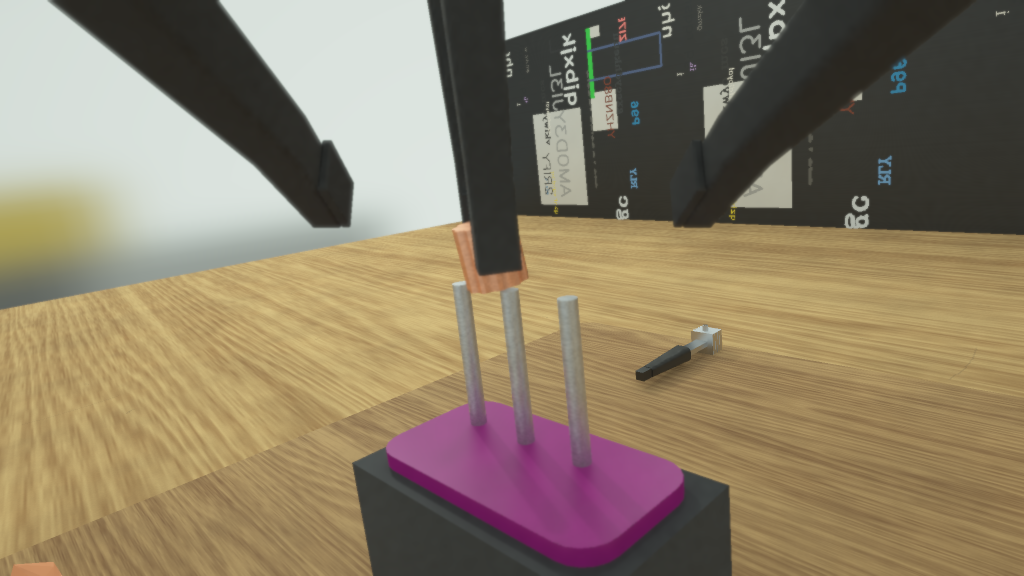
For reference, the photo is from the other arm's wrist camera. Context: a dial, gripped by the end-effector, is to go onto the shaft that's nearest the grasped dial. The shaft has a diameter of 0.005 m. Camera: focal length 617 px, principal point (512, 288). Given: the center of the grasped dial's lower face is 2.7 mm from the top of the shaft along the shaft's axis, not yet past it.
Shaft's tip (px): (509, 290)
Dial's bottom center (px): (498, 282)
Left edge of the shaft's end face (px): (499, 291)
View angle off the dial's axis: 75°
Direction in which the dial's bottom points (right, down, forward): [0.23, 0.94, 0.27]
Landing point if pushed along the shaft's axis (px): (499, 292)

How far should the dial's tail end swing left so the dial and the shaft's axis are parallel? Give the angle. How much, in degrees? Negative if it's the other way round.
-7

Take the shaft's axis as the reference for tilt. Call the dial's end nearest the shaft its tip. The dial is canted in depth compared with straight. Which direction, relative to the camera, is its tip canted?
Away from the camera

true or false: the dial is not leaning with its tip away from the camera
false
